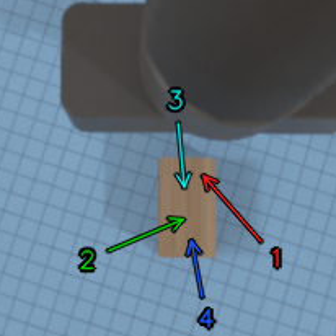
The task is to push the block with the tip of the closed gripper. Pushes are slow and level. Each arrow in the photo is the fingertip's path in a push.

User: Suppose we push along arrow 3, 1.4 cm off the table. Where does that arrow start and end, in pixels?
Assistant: From (178, 122) to (184, 187)

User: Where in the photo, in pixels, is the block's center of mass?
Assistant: (185, 207)

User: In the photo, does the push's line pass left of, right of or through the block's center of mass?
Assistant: Through it

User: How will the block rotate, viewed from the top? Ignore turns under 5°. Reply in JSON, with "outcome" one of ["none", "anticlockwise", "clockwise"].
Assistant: {"outcome": "none"}
